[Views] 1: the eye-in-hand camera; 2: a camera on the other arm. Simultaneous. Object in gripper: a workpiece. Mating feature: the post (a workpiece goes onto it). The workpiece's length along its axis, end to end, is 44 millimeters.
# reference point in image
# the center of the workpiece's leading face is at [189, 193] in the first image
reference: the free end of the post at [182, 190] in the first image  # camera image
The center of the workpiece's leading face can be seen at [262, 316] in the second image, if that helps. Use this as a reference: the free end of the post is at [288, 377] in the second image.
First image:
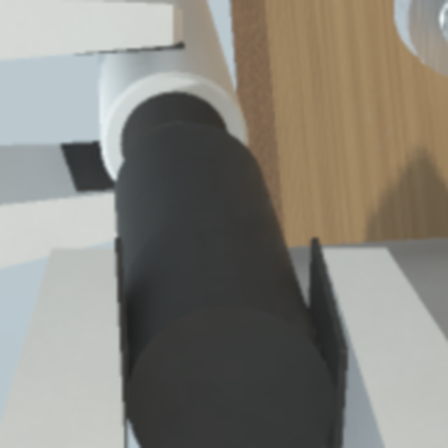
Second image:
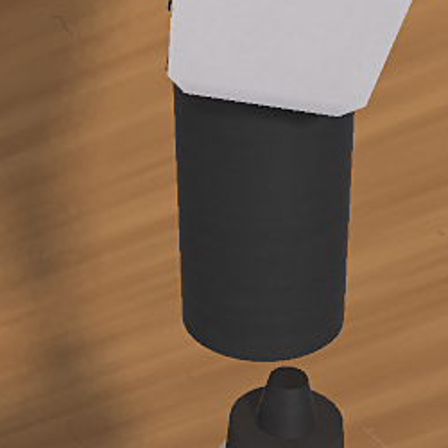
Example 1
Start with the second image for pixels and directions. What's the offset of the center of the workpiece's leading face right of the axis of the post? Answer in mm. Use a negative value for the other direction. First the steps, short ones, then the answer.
Leading end at [262, 316], post at [288, 377]
Gap along the axis ≈ 8.0 mm
Pushed straight on, it lands at [259, 376]
Its miss has a component of 28.6 px left
Scale that way ≈ 9.05 px/mm
Offset = 28.6 / 9.05 = 3.2 mm
Answer: -3.2
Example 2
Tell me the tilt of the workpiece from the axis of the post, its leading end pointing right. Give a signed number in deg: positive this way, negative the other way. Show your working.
Leading end at [262, 316]
20 mm back along its center line: [263, 147]
If it were straight, that would be at [269, 147]
The difference has a component of 6.0 px left
At about 10.19 px/mm, that's 6.0 / 10.19 = 0.6 mm
Its back end leans asin(0.6 / 20) = 2° that way, so its leading end points right
Answer: 2
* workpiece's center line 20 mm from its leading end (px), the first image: [205, 272]
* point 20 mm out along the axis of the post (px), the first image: [196, 269]
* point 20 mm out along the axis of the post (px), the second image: [297, 219]
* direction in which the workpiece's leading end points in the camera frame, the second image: [0.06, 0.87, 0.48]
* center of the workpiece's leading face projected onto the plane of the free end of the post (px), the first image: [184, 165]
